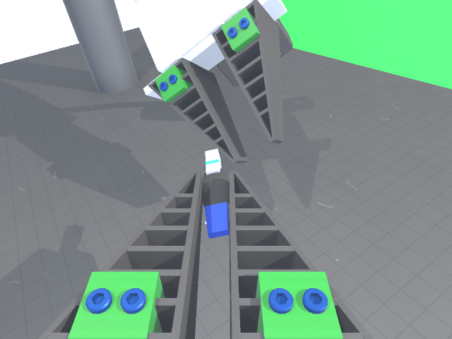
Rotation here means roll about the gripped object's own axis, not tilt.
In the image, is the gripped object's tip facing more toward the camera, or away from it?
Away
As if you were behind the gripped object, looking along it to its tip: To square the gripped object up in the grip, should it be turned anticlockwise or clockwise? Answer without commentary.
Clockwise
